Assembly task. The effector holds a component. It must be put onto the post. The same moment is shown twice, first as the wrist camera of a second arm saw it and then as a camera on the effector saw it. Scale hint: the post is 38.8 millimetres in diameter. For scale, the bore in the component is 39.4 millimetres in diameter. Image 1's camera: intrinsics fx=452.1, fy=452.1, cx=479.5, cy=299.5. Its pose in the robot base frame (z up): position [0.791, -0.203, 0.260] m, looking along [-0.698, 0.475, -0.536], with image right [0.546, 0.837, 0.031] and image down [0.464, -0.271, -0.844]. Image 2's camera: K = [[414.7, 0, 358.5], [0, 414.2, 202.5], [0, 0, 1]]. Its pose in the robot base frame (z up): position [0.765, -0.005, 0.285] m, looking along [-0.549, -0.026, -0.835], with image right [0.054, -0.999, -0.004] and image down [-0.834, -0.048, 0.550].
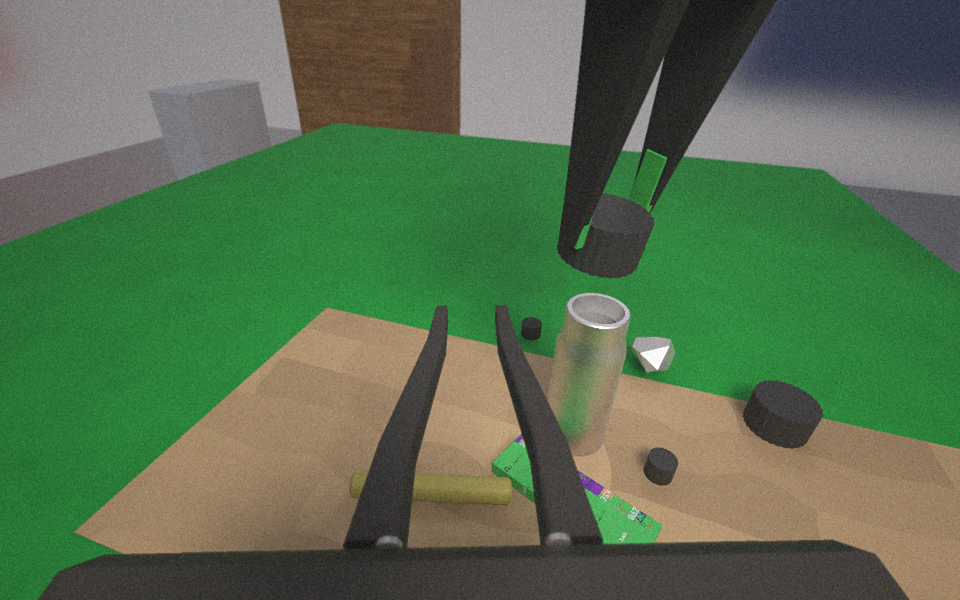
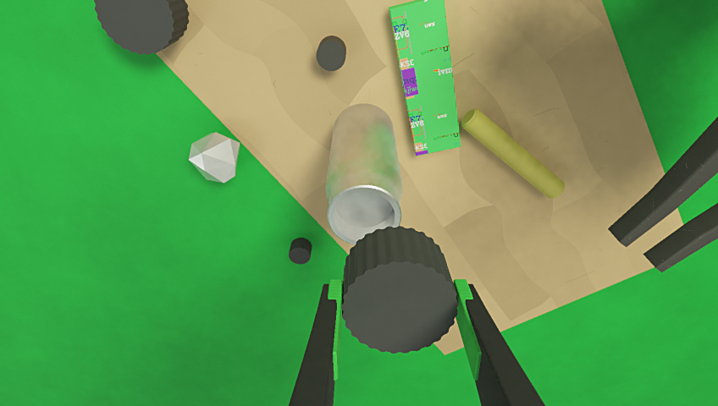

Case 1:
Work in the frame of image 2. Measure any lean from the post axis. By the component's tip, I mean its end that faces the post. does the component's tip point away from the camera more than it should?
yes

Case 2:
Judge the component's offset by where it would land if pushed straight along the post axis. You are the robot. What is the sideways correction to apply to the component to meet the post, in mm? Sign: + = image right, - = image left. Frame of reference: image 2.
-13.0 mm

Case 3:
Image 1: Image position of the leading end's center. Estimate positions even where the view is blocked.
(596, 254)

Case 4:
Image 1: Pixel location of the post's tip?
(598, 309)

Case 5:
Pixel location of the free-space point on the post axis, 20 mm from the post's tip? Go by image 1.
(604, 280)

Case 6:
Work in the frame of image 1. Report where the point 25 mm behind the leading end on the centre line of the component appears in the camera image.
(610, 213)

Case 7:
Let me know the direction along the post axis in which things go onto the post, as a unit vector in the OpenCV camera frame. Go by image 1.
[-0.03, 0.84, 0.54]

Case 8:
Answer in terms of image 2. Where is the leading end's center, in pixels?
(394, 270)

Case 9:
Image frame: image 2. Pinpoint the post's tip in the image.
(364, 217)

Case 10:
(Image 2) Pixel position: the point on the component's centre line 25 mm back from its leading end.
(399, 308)

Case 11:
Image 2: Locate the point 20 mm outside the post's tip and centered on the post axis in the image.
(364, 242)

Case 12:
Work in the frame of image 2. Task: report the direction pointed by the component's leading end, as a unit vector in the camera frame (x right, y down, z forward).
[0.00, -0.43, 0.90]

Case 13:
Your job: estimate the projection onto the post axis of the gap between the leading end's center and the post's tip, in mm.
41.1 mm

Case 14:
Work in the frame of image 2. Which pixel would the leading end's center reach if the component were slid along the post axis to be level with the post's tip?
(389, 216)

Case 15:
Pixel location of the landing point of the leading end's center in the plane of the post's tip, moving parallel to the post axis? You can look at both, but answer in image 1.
(585, 316)

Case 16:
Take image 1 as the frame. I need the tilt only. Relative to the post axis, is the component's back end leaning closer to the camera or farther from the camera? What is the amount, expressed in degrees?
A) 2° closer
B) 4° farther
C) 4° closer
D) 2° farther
C

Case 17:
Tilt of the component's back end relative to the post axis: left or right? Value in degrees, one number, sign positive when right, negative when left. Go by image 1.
6
